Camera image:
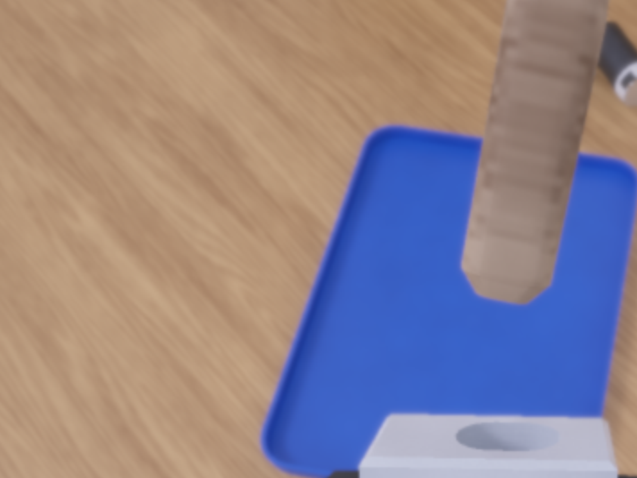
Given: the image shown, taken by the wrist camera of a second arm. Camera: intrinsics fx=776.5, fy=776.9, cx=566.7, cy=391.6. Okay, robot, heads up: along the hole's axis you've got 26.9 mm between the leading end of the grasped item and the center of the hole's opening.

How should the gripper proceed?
Tilt the grasped item's back end 10° left, pivoting on its leading end. Then guide it straight in.

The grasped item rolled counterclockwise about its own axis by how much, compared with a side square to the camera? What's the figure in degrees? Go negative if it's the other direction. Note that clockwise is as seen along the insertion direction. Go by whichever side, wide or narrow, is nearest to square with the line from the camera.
-2
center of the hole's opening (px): (508, 435)
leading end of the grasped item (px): (502, 296)
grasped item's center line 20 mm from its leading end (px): (523, 183)
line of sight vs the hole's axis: 68°
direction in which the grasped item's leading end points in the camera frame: [-0.21, 0.92, 0.32]
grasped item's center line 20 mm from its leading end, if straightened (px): (502, 180)
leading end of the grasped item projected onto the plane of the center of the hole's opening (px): (501, 437)
